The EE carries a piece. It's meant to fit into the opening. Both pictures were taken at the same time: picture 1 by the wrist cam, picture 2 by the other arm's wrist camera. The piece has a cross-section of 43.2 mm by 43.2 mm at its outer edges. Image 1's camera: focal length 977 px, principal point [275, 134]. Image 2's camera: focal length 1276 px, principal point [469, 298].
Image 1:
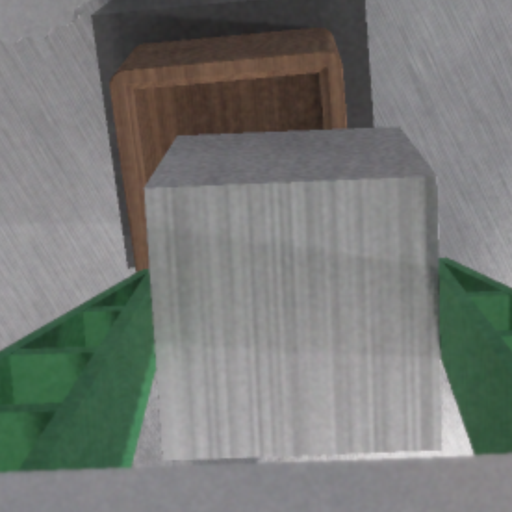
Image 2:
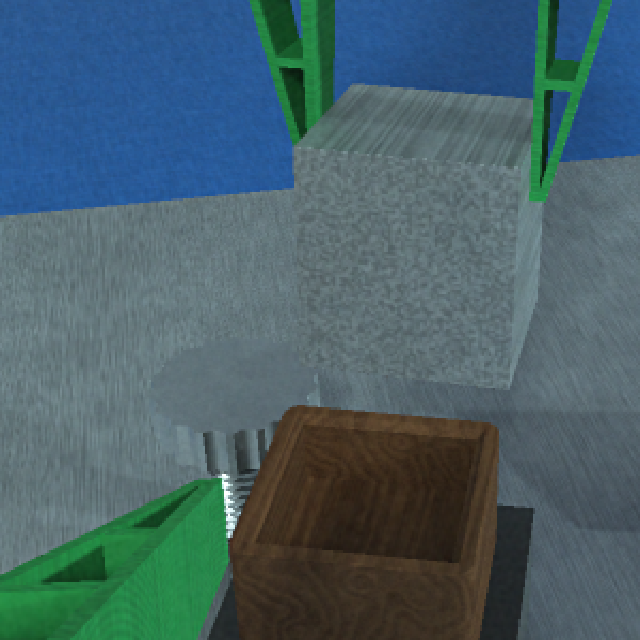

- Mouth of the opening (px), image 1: [236, 172]
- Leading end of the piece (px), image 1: [292, 238]
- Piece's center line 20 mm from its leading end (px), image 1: [294, 268]
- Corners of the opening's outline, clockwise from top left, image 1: [133, 91], [319, 74], [334, 249], [156, 264]
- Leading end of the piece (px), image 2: [425, 330]
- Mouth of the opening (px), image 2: [372, 482]
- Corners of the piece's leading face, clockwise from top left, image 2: [354, 278], [537, 298], [508, 390], [299, 365]
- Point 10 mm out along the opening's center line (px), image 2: [370, 449]
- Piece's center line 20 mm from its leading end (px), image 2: [426, 245]
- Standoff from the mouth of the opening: 44.9 mm
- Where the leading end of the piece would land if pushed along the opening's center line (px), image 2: [426, 490]
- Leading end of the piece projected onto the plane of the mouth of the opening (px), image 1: [290, 171]
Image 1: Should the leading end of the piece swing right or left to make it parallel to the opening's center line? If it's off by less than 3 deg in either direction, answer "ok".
ok
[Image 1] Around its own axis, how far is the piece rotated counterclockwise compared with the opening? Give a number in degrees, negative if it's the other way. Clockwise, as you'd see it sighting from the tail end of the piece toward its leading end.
-3
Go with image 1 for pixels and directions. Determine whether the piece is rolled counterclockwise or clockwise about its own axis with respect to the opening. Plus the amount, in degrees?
3 deg clockwise
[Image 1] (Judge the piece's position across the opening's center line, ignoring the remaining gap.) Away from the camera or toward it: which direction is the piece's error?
Toward the camera.
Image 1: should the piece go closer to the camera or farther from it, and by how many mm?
farther from the camera, 0.9 mm
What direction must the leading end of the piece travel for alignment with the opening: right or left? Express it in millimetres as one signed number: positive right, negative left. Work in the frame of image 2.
-12.7
